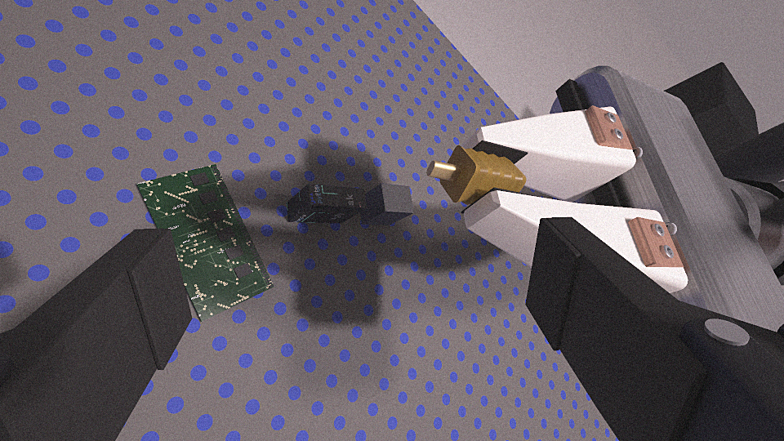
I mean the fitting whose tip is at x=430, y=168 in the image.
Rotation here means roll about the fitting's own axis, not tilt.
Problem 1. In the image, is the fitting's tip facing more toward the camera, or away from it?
toward
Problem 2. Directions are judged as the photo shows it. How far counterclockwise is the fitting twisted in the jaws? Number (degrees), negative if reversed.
25.6
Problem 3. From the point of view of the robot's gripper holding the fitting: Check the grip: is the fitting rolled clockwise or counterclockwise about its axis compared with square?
clockwise
